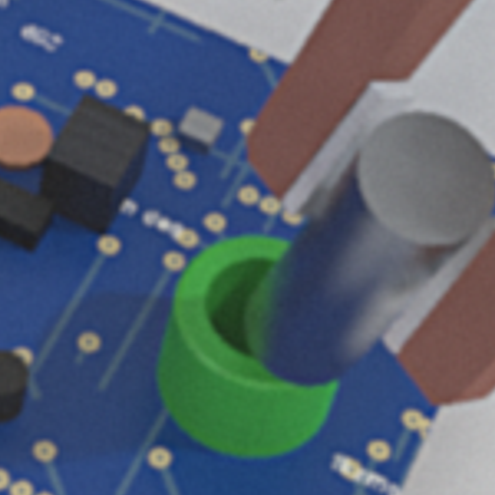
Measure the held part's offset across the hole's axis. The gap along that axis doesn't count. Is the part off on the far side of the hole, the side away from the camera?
No
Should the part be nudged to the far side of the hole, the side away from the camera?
Yes
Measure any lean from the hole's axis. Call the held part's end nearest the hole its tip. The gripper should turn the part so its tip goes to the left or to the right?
So the tip goes to the right.
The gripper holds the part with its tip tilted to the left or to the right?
The tip is tilted to the left.
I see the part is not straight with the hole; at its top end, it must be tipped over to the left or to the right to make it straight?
It must be tipped to the left.
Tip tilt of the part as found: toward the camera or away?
As found, the tip is tilted 13° away from the camera.
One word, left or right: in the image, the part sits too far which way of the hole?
right
